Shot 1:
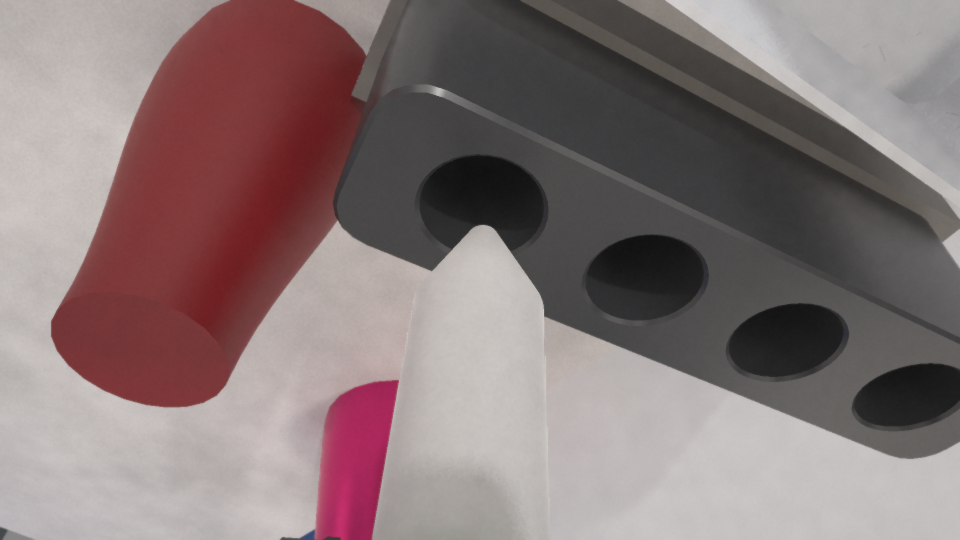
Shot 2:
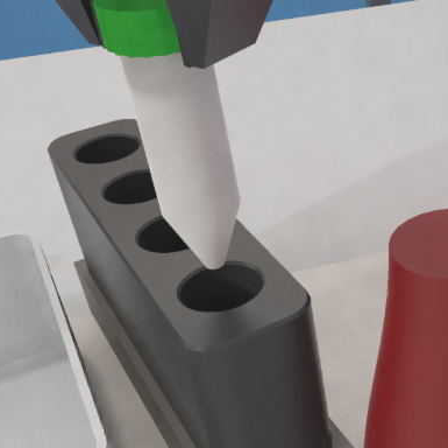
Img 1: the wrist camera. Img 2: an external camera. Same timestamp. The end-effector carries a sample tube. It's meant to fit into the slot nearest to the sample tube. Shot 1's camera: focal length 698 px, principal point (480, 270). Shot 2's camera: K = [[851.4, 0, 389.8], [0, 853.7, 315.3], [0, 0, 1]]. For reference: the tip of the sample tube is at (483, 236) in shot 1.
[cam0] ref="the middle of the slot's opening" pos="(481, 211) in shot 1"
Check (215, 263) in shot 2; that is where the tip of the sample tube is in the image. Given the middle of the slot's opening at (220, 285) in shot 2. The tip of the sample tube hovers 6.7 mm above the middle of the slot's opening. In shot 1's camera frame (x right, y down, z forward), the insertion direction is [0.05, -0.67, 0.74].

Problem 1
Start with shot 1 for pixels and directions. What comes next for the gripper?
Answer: It's lined up and straight, so guide it straight in.
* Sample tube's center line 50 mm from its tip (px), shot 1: (464, 500)
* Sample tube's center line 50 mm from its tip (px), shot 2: (173, 85)
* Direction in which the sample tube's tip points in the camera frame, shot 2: [0.07, 0.79, 0.60]
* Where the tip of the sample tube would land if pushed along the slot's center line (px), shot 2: (219, 284)
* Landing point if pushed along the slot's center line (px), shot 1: (484, 213)
